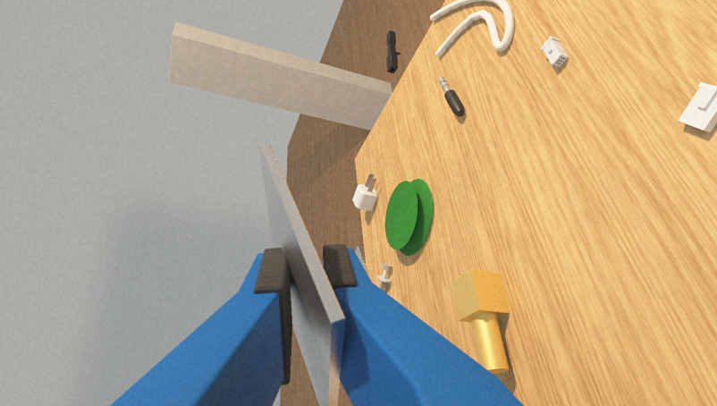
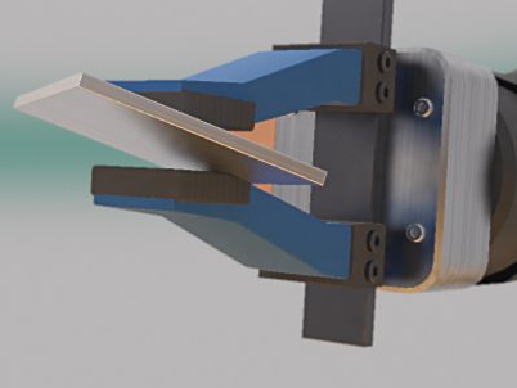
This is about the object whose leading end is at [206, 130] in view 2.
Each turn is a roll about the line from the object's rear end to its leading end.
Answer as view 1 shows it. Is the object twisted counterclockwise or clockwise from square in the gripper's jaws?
Counterclockwise
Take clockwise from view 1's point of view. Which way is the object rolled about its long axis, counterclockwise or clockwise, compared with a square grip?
Counterclockwise
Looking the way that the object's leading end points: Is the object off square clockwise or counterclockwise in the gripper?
Counterclockwise
